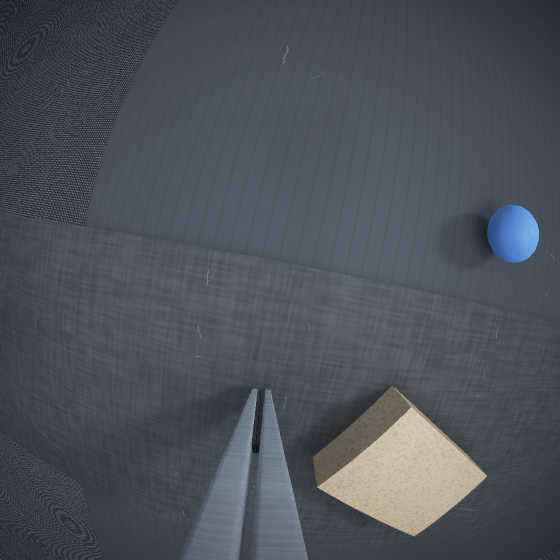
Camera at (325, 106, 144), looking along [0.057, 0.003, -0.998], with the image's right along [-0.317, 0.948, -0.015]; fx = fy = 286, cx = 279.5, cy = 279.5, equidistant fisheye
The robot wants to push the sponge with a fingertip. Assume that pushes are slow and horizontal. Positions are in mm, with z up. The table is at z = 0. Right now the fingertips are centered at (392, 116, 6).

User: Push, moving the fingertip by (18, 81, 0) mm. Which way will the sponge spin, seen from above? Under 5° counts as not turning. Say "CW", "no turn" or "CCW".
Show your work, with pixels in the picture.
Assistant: The push goes from (261, 393) to (381, 450).
In the picture, it goes mostly right.
The center of mass is at (407, 472). Projected to the push's height, it's at (403, 465).
The push's line passes through the center of mass.
Pushing right, through the center of mass, slides it with almost no turn.
Answer: no turn
